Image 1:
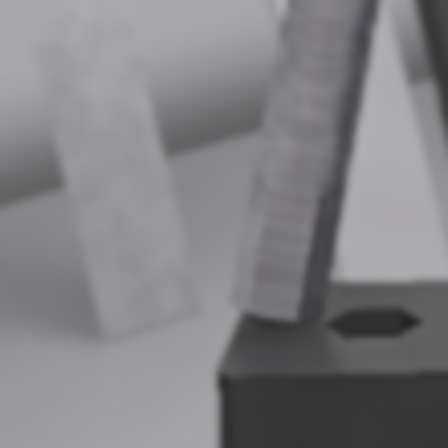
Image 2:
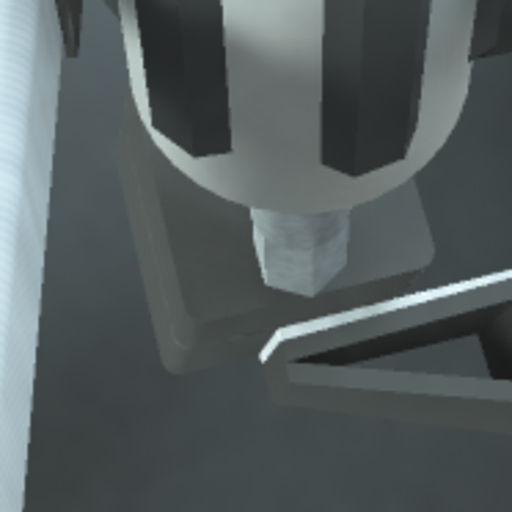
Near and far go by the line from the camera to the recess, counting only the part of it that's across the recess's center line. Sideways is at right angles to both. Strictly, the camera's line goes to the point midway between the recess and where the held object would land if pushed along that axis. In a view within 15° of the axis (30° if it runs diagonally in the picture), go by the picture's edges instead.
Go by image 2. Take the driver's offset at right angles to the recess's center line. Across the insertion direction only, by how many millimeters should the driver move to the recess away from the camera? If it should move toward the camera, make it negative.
+6.1 mm
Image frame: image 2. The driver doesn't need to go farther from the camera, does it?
Yes, it does.
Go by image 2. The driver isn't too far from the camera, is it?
No, it isn't.
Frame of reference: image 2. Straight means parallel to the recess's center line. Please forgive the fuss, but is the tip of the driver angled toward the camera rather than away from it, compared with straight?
Yes
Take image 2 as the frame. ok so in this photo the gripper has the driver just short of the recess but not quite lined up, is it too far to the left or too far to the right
too far to the right
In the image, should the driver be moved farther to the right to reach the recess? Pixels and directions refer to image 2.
No
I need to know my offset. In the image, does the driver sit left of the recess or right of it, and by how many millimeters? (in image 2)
Right of it, 4.9 mm
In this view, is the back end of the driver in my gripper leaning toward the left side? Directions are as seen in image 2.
Yes
